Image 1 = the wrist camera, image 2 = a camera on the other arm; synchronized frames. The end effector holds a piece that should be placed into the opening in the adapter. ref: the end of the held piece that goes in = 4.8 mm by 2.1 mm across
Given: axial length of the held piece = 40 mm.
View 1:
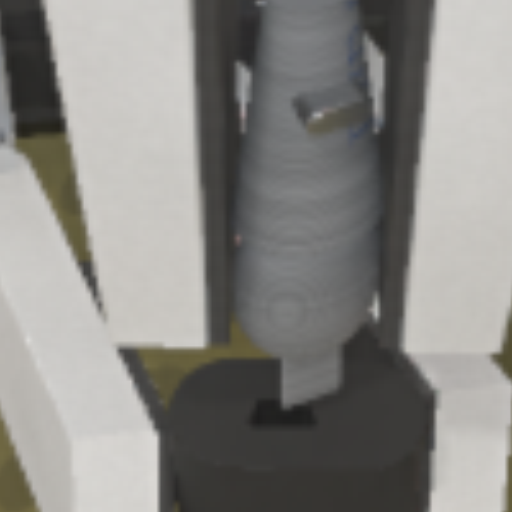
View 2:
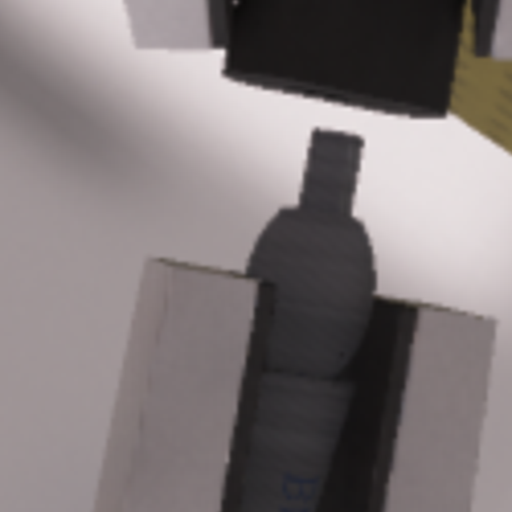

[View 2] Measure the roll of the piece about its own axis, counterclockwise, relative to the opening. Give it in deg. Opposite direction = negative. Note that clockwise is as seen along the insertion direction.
25
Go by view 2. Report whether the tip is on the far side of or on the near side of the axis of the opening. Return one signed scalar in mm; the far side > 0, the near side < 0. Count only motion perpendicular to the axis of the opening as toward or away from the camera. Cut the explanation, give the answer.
0.2
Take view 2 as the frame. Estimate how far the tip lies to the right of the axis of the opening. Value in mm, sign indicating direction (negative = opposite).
1.9
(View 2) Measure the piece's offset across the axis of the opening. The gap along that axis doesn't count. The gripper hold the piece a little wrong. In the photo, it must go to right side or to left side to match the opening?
Left side
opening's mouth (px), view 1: (282, 413)
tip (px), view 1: (306, 389)
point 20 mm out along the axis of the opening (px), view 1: (282, 248)
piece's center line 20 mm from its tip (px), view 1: (308, 213)
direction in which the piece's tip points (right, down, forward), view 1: [-0.01, 0.57, 0.82]
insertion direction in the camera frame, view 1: [-0.02, 0.56, 0.83]
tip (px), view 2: (336, 131)
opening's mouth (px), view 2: (321, 94)
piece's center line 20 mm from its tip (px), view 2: (295, 363)
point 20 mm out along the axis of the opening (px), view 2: (280, 325)
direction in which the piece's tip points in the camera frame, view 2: [0.17, -0.97, 0.16]
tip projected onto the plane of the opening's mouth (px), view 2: (342, 98)
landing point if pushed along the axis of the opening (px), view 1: (306, 410)
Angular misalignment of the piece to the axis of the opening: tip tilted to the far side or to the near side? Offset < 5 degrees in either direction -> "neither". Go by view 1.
neither
